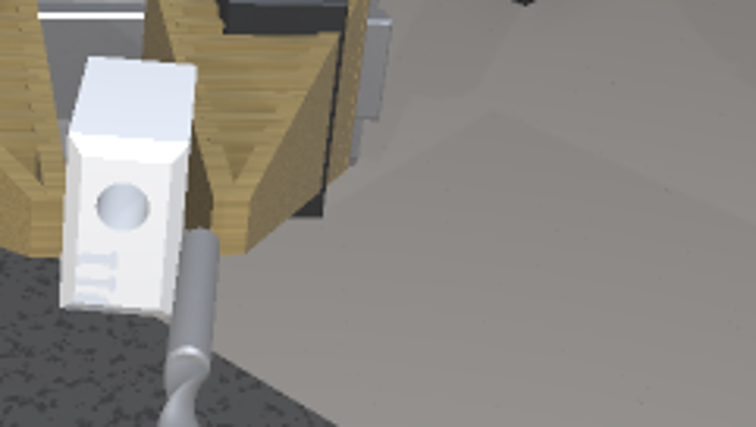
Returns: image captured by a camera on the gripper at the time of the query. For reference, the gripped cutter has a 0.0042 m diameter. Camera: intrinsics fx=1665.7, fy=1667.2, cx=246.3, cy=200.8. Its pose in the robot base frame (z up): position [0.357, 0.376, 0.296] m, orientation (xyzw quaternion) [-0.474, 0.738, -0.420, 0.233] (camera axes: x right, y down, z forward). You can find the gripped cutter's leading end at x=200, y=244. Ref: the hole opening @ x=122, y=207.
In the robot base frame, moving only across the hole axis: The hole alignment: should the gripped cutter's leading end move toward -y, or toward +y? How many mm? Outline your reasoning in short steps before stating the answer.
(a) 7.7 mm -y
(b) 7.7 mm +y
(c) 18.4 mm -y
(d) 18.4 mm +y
Move to the right ≈ -8.7 mm, along [-0.46, -0.88, -0.07]
Move away from the viewer ≈ 0.6 mm, along [-0.09, 0.13, -0.99]
y: -8.7 × -0.88 + 0.6 × 0.13 = 7.7 mm
So: b
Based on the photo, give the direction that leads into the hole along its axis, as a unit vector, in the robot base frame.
[0.88, -0.45, -0.14]
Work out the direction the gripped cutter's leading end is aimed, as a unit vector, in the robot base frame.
[0.88, -0.46, -0.13]
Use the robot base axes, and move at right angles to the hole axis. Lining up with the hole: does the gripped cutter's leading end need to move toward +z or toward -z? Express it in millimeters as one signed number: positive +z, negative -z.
0.0
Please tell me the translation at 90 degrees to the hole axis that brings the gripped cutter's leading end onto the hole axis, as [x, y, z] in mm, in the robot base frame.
[4.0, 7.8, 0.0]
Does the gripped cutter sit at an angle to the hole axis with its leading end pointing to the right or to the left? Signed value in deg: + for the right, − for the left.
1
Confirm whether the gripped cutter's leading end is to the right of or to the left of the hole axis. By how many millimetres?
right, 8.7 mm
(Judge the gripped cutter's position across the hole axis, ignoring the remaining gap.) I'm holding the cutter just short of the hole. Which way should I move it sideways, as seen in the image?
Left.
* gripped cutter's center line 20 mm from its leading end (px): x=190, y=339
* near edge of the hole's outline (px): x=125, y=183
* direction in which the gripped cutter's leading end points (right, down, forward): [0.02, -0.43, 0.90]
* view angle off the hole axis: 25 deg
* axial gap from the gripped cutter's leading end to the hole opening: 8.3 mm
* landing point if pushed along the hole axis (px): x=202, y=211
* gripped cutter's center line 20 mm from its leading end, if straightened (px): x=194, y=337
